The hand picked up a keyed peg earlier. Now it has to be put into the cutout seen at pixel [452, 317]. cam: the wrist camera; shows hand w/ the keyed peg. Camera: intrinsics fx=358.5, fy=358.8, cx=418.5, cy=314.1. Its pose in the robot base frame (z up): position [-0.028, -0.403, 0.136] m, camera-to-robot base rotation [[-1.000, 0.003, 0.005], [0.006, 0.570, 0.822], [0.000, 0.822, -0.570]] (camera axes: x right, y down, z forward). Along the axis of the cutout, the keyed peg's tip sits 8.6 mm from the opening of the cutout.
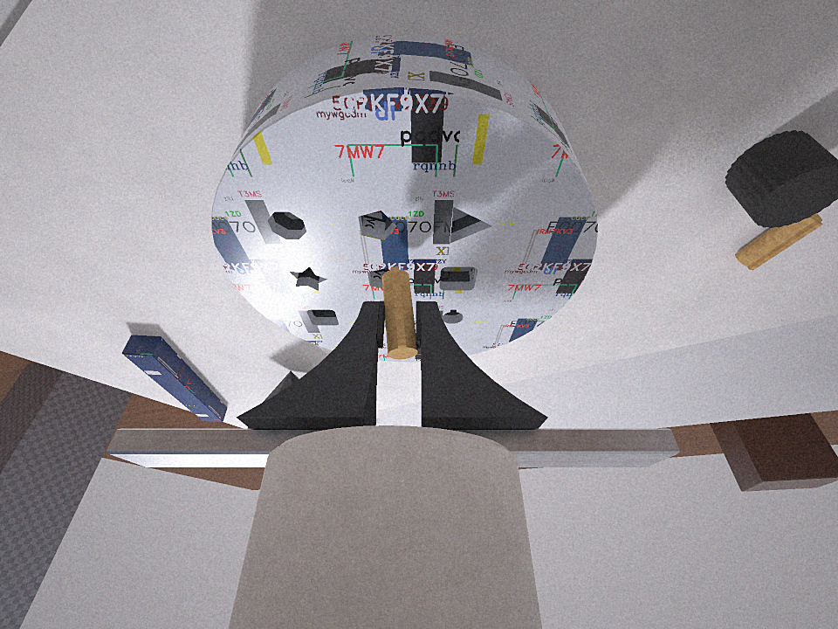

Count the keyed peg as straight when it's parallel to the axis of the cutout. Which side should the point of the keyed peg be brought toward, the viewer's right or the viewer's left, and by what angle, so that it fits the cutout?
The viewer's right, 6°
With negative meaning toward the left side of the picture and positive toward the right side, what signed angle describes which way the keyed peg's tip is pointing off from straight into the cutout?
-6°
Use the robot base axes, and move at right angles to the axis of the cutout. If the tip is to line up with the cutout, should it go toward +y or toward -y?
+y
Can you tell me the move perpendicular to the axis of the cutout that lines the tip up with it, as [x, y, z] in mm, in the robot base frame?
[-22.8, 37.8, 0.0]
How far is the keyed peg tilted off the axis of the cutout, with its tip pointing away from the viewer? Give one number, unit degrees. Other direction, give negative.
-6
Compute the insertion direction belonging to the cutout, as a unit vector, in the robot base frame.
[0.00, 0.00, -1.00]
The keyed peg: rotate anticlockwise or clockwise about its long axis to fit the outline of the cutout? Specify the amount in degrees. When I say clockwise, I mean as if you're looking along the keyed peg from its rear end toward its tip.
0 degrees
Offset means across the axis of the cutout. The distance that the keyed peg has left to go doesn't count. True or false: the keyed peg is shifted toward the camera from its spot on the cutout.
True
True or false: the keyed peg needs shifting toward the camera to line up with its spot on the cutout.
False
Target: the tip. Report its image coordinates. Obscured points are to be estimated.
(395, 277)
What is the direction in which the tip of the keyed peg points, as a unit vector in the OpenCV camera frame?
[-0.11, -0.87, 0.47]
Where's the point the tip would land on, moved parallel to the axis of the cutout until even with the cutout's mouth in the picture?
(396, 258)
